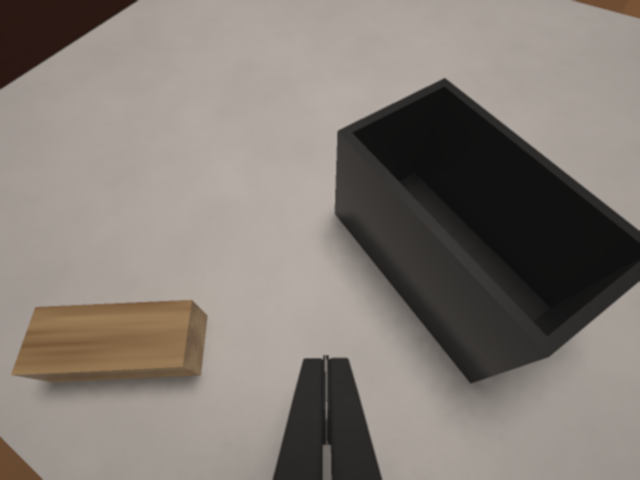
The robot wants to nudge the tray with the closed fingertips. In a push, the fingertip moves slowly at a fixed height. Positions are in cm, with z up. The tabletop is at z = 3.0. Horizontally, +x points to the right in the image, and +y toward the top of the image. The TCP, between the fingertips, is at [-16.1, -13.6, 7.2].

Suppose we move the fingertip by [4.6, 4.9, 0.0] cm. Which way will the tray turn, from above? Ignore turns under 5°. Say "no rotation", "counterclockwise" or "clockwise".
no rotation

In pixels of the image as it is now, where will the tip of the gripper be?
[446, 233]
